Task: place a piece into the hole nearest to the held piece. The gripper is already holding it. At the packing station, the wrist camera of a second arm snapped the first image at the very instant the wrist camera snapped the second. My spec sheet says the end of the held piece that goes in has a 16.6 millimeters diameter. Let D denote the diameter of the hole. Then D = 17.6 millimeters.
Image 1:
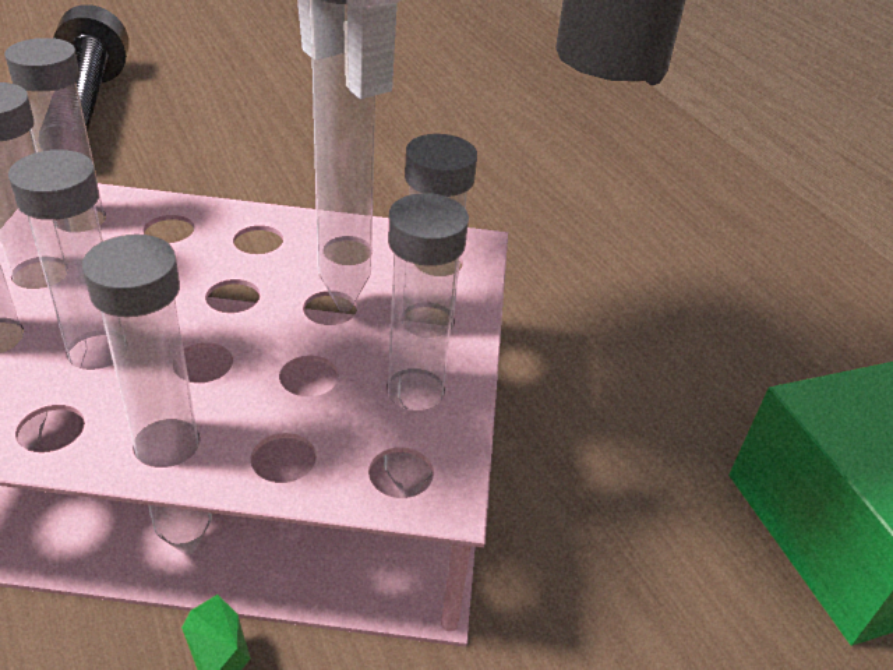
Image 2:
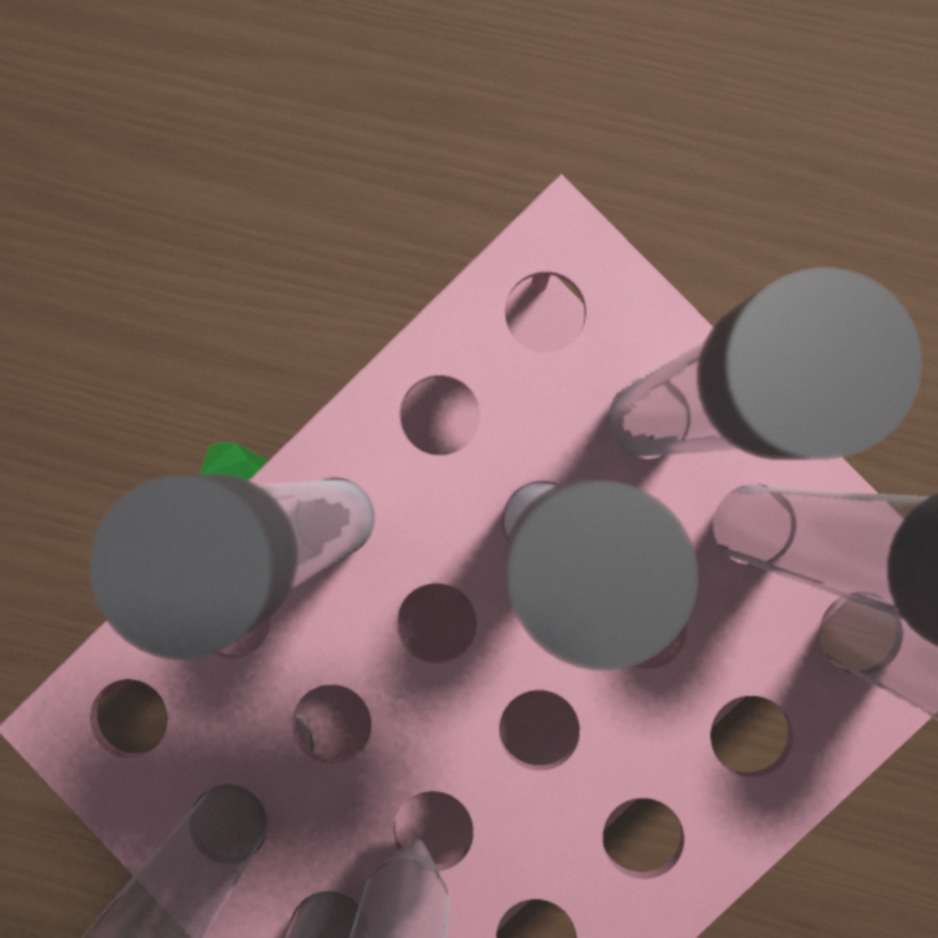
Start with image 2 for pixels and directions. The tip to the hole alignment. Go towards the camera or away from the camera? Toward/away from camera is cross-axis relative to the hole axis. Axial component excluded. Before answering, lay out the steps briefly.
Image 2: tip at (416, 848), hole at (433, 831)
Image 1: tip at (344, 307), hole at (330, 307)
Let g be the gap along the axis, d the offset away from image 2's camera, and s the offset to the right in image 2
s ≈ -3.1 mm
In image 2 it looks 3.6 mm out along the axis: 0.55 g + 0.83 d + 0.02 s = 3.6
In image 1 it looks 4.7 mm across the axis (right is positive): 0.91 d - 0.42 s = 4.7
Solving: g = 1.0 mm, d = 3.7 mm
Final answer: Towards
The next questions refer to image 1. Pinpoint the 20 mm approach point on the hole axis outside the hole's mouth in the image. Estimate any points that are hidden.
(329, 258)
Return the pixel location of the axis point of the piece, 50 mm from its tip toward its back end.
(344, 173)
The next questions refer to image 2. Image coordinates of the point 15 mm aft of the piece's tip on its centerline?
(405, 902)
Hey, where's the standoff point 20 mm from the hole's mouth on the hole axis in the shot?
(423, 903)
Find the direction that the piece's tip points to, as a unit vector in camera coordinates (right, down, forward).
[0.04, 0.00, 1.00]
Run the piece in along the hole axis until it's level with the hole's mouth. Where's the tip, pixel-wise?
(416, 845)
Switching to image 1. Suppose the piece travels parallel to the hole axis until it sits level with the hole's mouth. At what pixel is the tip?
(344, 309)
